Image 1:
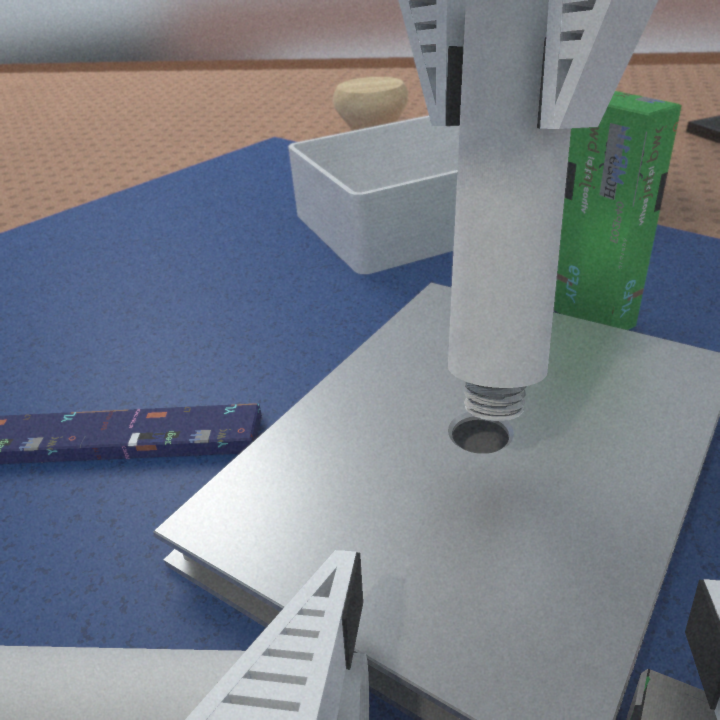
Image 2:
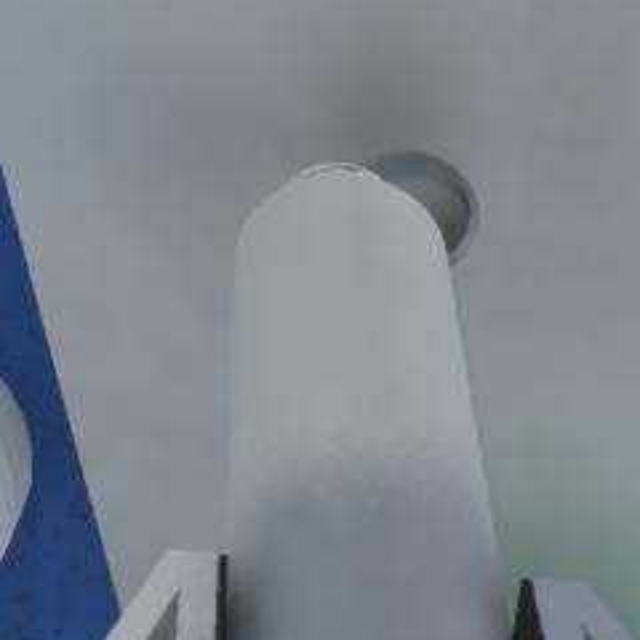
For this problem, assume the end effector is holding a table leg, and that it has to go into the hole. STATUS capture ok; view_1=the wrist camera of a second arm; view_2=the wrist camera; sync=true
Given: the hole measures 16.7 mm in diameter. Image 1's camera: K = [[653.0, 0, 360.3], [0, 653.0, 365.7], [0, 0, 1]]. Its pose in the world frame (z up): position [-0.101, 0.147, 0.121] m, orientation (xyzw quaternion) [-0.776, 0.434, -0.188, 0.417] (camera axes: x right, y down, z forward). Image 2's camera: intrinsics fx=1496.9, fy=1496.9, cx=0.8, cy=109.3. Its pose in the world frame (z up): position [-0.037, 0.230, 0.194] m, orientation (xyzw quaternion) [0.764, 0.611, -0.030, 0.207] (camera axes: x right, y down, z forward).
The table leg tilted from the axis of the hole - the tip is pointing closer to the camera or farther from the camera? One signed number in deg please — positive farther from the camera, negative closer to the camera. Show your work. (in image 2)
If it were straight, the table leg would be seen about 21° from end-on
It's seen about 32° from end-on
Its tail end leans 32 - 21 = 11° farther from the camera, so its tip points closer to the camera
Answer: -11
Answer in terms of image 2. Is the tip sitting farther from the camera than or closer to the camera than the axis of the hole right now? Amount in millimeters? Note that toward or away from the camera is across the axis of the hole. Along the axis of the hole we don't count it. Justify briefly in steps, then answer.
Image 2: tip at (335, 212), hole at (407, 215)
Image 1: tip at (493, 408), hole at (480, 431)
Let g be the gap along the axis, d the offset away from image 2's camera, and s the offset to the right in image 2
s ≈ -9.2 mm
In image 2 it looks 1.0 mm out along the axis: 0.35 g + 0.94 d + 0.06 s = 1.0
In image 1 it looks 6.2 mm out along the axis: 0.75 g + 0.46 d + 0.47 s = 6.2
Solving: g = 16.9 mm, d = -4.6 mm
Answer: 4.6 mm closer
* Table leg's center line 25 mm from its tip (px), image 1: (500, 319)
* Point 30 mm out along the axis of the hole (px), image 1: (484, 346)
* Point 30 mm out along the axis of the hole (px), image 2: (394, 301)
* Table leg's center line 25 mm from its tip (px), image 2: (343, 327)
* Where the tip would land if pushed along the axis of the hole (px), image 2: (347, 170)
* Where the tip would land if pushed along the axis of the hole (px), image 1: (490, 455)
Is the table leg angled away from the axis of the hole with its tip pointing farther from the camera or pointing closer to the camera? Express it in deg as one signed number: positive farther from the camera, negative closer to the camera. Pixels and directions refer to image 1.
-14
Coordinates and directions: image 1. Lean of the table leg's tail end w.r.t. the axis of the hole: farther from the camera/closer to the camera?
Farther
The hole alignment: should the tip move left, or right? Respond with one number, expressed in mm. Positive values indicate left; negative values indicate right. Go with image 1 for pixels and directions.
3.3
